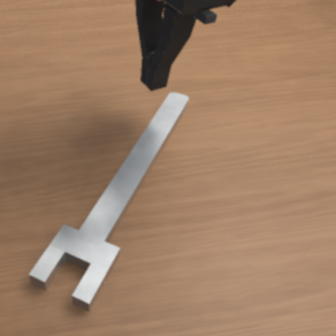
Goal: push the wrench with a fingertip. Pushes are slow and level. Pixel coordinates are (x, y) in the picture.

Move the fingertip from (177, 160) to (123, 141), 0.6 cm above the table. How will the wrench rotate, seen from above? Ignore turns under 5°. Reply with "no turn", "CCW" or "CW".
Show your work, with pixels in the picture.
In the picture, it goes mostly left.
The center of mass is at (126, 183).
The push's line passes above the center of mass.
Pushing left, above the center of mass, turns it counterclockwise.
Answer: CCW
